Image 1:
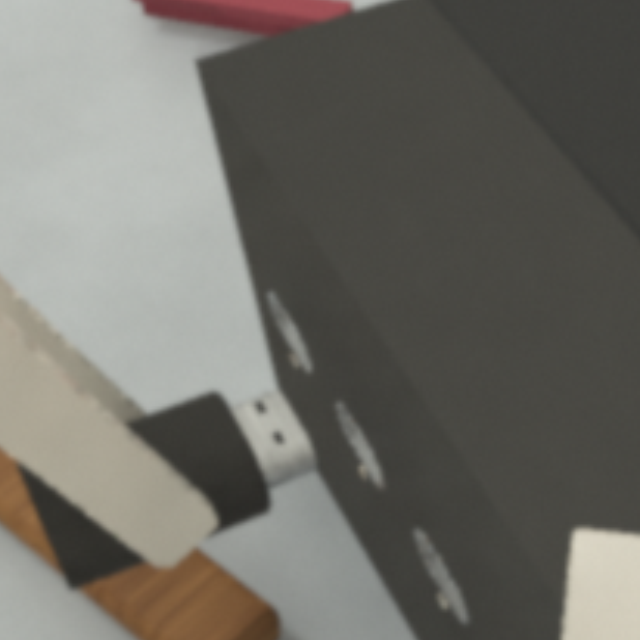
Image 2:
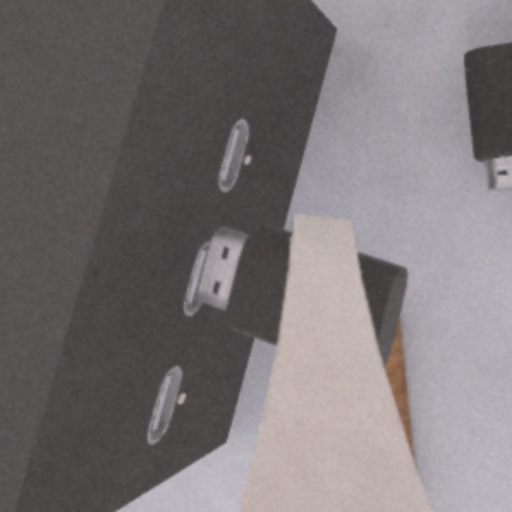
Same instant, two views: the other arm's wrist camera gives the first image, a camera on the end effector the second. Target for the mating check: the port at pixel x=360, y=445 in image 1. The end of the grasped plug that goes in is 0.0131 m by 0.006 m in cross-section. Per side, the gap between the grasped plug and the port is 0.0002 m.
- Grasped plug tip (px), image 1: (298, 429)
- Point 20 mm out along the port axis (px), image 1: (223, 503)
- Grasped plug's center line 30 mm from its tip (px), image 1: (58, 521)
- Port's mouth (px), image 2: (200, 278)
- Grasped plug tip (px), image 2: (212, 263)
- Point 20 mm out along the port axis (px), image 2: (292, 309)
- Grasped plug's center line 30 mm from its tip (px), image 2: (379, 319)
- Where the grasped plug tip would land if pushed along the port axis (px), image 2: (167, 248)
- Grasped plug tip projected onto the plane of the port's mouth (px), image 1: (365, 401)
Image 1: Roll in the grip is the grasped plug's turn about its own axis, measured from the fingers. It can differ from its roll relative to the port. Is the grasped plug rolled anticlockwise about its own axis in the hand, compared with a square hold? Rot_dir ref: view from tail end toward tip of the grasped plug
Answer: No
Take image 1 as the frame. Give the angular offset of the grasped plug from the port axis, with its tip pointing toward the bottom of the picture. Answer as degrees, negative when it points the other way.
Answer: +1
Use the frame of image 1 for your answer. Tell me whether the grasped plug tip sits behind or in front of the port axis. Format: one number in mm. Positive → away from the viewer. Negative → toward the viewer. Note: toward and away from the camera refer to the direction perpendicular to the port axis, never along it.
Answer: -15.6
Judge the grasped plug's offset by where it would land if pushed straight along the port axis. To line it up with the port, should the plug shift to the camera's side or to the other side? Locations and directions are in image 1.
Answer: the other side
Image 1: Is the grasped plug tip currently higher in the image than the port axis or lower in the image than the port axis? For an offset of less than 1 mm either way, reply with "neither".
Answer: Higher
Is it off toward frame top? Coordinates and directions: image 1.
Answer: Yes
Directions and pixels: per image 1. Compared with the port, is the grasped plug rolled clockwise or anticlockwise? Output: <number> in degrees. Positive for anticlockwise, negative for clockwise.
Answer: +2
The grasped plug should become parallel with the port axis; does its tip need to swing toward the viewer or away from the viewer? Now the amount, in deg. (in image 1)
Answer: Toward, 2°
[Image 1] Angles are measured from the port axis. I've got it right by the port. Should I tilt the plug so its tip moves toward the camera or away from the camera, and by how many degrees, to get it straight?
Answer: Tip toward the camera, 2°
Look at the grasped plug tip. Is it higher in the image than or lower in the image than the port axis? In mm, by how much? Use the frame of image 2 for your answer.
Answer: Higher, 3.1 mm
